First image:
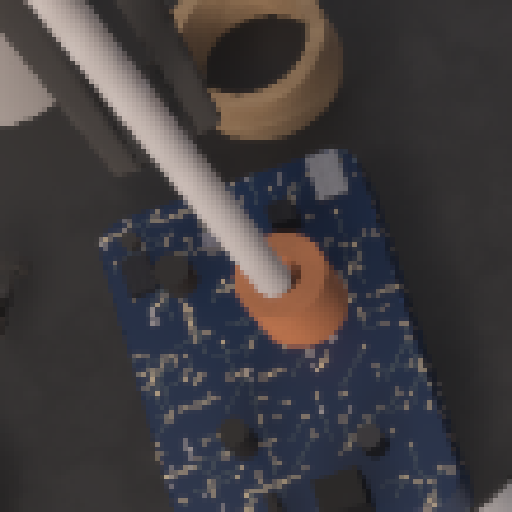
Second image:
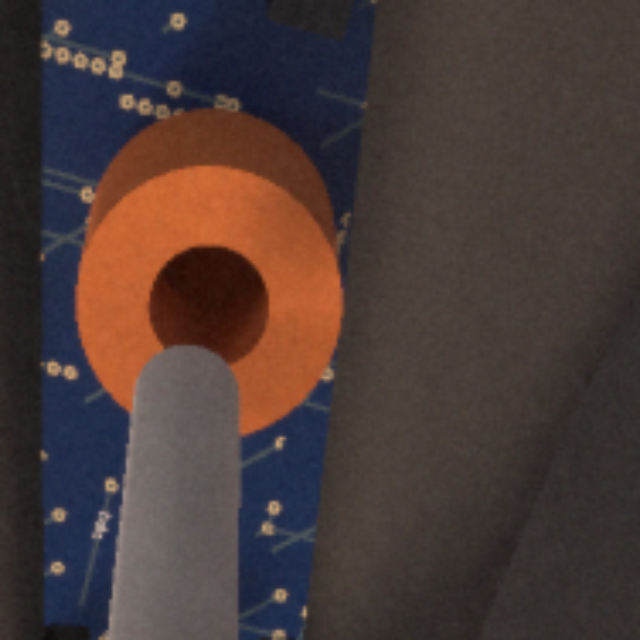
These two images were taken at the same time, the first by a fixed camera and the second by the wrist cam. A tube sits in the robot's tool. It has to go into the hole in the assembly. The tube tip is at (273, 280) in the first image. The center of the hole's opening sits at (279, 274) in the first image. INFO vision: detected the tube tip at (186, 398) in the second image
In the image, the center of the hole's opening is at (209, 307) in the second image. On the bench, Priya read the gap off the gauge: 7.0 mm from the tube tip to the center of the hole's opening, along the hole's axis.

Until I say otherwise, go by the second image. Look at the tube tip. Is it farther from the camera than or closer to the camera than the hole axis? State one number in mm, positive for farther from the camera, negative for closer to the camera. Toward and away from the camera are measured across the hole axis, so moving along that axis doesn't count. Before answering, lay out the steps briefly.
The second image: tip at (186, 398), hole at (209, 307)
The first image: tip at (273, 280), hole at (279, 274)
Let g be the gap along the axis, d the offset away from the second image's camera, and s the offset to the right in the second image
s ≈ -1.3 mm
In the second image it looks 6.0 mm out along the axis: 0.29 g + 0.96 d + 0.01 s = 6.0
In the first image it looks -0.1 mm out along the axis: 0.49 g - 0.87 d - 0.08 s = -0.1
Solving: g = 7.0 mm, d = 4.2 mm
Answer: 4.2
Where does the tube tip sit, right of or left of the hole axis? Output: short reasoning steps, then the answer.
Tip at (186, 398), hole at (209, 307)
Gap along the axis ≈ 7.0 mm
Pushed straight in, it lands at (188, 365)
Its miss has a component of 17.7 px left
Scale that way ≈ 13.95 px/mm
Offset = 17.7 / 13.95 = 1.3 mm
Answer: Left
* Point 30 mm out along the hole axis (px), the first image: (232, 213)
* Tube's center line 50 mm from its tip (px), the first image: (189, 171)
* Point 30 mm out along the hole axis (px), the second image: (203, 459)
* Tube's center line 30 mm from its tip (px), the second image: (177, 568)
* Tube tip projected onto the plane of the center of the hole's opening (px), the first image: (283, 293)
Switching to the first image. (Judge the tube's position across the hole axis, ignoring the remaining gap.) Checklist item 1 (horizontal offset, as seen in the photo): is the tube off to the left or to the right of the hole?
Right
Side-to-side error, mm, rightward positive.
1.2 mm
